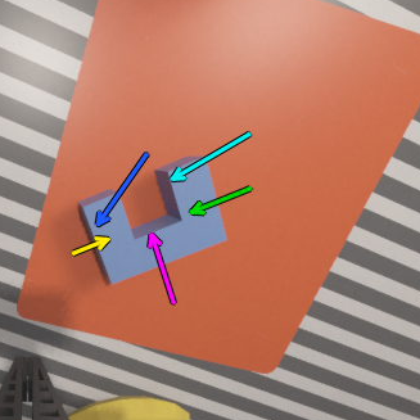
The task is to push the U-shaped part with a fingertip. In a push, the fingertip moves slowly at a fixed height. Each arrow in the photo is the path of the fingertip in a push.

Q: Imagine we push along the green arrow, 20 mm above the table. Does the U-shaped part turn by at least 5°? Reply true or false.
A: false
